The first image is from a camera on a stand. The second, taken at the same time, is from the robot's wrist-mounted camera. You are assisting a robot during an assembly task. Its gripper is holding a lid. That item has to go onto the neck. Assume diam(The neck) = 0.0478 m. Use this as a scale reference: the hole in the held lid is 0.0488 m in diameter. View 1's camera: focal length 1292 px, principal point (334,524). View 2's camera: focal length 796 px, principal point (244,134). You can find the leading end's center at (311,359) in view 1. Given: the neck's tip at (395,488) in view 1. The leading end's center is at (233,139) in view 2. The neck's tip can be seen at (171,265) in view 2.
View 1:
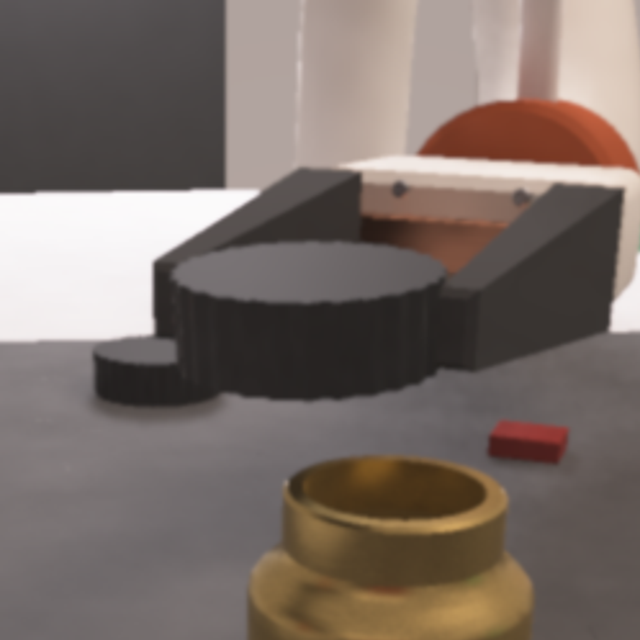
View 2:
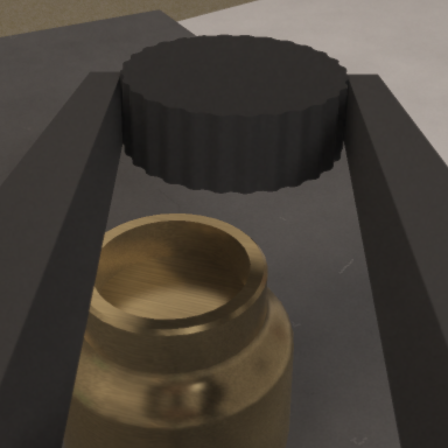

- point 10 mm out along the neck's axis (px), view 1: (397,443)
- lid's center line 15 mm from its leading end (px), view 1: (309,285)
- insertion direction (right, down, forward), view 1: [-0.02, 0.93, 0.36]
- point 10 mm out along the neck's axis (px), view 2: (170,232)
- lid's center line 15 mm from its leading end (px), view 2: (234,82)
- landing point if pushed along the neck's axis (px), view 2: (232,236)
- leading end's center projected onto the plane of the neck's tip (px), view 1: (308,496)

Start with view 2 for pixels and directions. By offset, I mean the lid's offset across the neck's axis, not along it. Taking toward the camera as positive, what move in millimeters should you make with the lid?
11 mm

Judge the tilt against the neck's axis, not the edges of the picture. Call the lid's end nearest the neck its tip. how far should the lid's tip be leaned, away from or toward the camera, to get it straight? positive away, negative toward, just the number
+3.1°

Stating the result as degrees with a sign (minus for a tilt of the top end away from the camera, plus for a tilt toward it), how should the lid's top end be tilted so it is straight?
+3.1°

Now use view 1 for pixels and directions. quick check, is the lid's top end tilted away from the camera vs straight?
no

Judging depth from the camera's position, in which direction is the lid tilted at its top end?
Toward the camera's position

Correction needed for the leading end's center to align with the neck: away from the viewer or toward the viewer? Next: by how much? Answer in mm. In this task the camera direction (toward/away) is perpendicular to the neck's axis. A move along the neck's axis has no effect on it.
away, 7 mm
